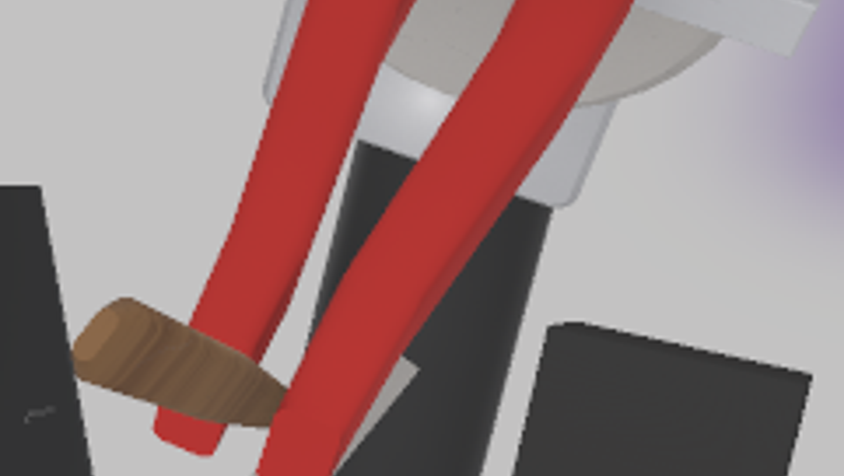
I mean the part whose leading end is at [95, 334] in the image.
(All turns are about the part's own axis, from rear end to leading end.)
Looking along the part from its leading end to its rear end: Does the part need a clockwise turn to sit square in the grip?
No
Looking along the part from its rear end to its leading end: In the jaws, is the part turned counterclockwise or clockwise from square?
Counterclockwise
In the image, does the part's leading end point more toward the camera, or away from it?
Toward
